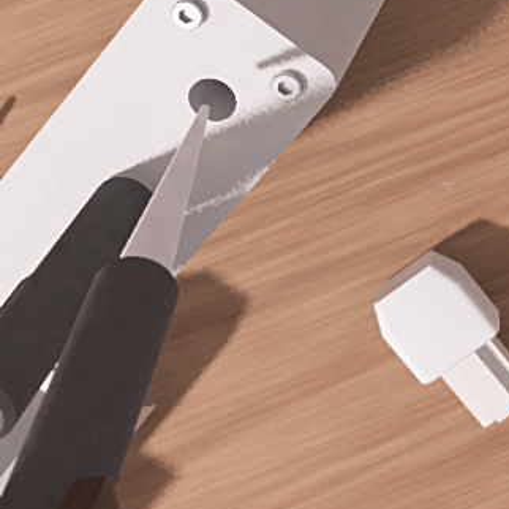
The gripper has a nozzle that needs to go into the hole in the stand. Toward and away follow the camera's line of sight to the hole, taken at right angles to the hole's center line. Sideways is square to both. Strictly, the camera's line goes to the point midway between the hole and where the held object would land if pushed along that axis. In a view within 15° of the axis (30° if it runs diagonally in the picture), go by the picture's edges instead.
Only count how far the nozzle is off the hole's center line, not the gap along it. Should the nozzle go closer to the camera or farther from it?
Farther
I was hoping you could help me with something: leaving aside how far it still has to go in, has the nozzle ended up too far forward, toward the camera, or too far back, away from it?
forward
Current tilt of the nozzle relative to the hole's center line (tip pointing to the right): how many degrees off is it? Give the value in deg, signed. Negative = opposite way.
-6
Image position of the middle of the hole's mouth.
(212, 99)
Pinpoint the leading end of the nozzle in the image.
(205, 108)
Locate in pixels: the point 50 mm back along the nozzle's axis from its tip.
(124, 319)
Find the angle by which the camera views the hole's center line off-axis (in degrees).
31°
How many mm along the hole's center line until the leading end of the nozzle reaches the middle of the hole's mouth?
8.1 mm
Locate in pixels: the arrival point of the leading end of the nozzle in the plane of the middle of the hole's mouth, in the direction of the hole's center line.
(223, 82)
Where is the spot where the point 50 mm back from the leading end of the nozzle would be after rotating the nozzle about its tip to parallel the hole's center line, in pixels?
(56, 319)
